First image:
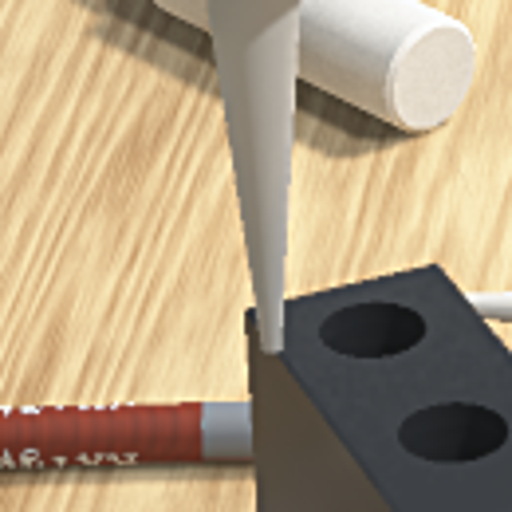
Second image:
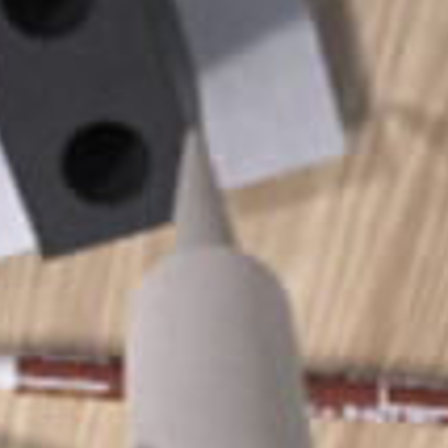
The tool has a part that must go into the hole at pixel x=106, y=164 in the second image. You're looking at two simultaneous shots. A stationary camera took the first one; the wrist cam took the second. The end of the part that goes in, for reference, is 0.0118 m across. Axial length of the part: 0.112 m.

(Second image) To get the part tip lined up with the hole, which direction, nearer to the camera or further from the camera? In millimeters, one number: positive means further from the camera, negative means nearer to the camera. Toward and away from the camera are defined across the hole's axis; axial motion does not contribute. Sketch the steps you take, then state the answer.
The second image: tip at (195, 137), hole at (106, 164)
The first image: tip at (271, 348), hole at (372, 329)
Let g be the gap along the axis, d the offset away from the second image's camera, and s the offset to the right in the second image
s ≈ 12.6 mm
In the second image it looks -3.6 mm out along the axis: 0.39 g + 0.92 d - 0.06 s = -3.6
In the first image it looks -1.5 mm out along the axis: 0.85 g + 0.52 d - 0.05 s = -1.5
Solving: g = 1.2 mm, d = -3.6 mm
=> +3.6
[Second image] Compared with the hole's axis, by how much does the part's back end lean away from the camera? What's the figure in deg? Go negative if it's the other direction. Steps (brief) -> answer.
Tip at (195, 137)
50 mm back along its center line: (208, 310)
If it were straight, that would be at (212, 304)
The difference has a component of 5.4 px further from the camera
At about 7.69 px/mm, that's 5.4 / 7.69 = 0.7 mm
Its back end leans asin(0.7 / 50) = 1° that way, so its tip points nearer to the camera
=> +1
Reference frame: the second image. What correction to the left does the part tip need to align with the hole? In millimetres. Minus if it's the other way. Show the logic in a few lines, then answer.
Tip at (195, 137), hole at (106, 164)
Gap along the axis ≈ 1.2 mm
Pushed straight in, it lands at (195, 134)
Its miss has a component of 90.5 px to the right
Scale that way ≈ 7.16 px/mm
Offset = 90.5 / 7.16 = 12.6 mm
=> +12.6
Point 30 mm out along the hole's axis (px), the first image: (362, 113)
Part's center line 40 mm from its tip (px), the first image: (256, 52)
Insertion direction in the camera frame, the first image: [-0.01, 0.87, 0.49]
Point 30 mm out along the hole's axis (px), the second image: (106, 259)
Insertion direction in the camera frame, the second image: [0.00, -0.58, 0.81]
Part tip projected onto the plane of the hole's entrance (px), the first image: (272, 356)
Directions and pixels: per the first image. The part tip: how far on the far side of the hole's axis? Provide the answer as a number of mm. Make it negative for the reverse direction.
-4.7
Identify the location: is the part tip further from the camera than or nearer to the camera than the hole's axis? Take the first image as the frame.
Nearer
